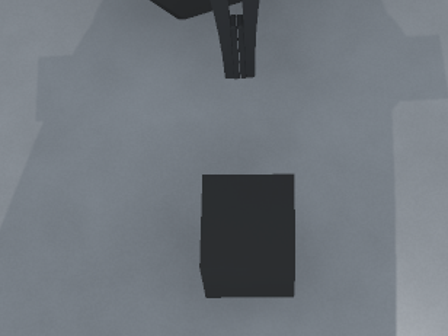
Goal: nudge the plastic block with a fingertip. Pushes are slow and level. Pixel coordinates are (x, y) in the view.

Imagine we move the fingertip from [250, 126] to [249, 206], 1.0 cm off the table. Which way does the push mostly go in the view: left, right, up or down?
down

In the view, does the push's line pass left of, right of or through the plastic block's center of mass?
Through it

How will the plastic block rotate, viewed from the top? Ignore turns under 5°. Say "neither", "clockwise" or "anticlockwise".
neither
